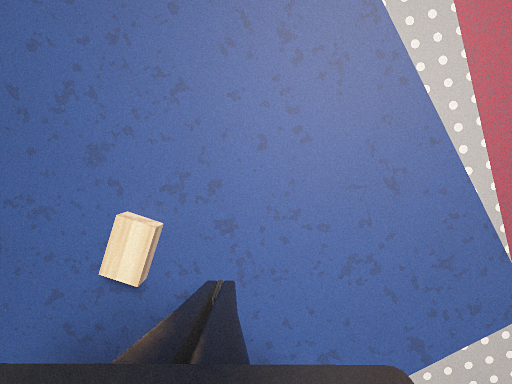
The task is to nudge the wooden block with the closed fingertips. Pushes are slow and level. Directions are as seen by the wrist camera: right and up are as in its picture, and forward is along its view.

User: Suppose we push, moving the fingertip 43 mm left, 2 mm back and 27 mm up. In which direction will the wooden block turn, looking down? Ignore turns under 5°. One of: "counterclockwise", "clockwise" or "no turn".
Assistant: counterclockwise

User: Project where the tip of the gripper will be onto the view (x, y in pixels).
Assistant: (145, 244)

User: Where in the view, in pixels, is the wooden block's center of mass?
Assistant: (132, 248)

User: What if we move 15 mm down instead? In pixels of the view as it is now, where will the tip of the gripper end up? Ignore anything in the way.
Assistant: (220, 317)
